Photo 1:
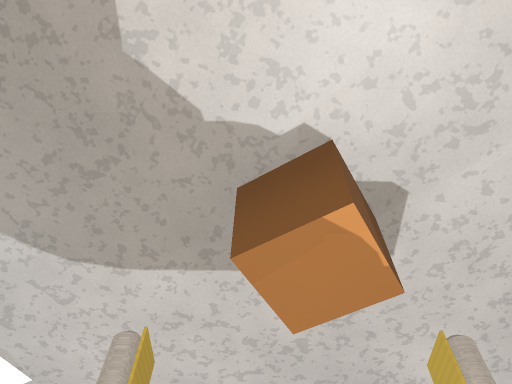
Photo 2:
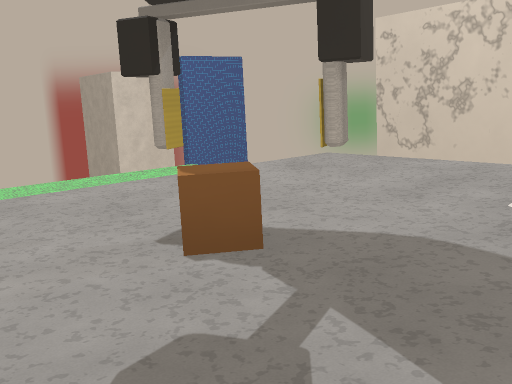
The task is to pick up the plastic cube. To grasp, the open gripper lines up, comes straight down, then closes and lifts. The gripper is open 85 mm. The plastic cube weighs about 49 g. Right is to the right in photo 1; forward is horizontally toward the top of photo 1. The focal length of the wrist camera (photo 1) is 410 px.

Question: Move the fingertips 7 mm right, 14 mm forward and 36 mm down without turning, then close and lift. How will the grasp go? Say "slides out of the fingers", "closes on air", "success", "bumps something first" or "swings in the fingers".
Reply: success
